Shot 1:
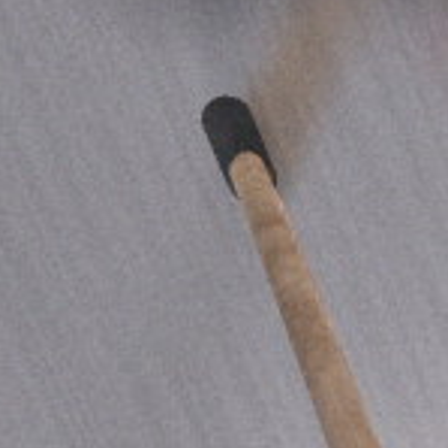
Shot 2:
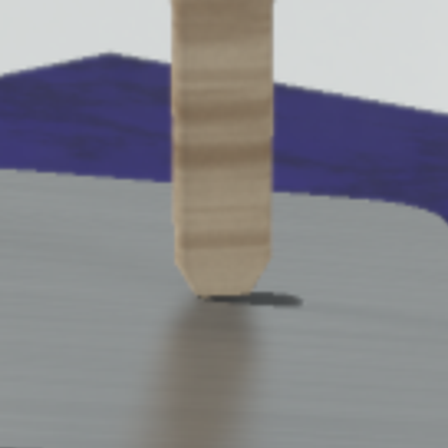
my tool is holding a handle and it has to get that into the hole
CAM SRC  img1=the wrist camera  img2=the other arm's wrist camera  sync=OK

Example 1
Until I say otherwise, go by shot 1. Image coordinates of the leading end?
[252, 177]
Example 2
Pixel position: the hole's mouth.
[239, 149]
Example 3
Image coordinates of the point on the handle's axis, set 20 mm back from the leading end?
[292, 281]
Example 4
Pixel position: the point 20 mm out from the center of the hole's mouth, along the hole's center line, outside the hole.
[238, 241]
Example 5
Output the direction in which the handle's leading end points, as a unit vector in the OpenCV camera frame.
[-0.18, -0.40, 0.90]
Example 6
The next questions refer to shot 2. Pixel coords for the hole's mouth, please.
[250, 297]
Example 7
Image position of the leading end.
[222, 291]
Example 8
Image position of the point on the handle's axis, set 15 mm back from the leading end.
[222, 166]
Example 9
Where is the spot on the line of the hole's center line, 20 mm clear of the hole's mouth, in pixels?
[269, 123]
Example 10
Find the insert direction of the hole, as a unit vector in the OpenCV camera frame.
[-0.12, 0.94, 0.31]
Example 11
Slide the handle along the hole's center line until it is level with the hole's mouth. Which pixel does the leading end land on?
[222, 296]
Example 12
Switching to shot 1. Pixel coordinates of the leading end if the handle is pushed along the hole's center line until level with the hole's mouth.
[252, 175]
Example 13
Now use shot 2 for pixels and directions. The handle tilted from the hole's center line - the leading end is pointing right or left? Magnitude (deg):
Right, 6°
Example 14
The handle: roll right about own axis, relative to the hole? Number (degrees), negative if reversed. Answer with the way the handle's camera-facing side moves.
2
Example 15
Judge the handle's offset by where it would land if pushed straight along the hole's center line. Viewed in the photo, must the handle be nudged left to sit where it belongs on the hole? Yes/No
No
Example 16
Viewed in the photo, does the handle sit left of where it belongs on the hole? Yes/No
Yes
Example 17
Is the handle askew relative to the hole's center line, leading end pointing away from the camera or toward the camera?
Away
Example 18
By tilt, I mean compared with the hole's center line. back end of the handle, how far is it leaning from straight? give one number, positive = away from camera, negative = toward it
-10°
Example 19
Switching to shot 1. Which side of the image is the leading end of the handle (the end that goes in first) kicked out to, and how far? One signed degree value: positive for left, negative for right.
11°
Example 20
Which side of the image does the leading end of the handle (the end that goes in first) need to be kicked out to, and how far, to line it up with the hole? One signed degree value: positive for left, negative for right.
-11°
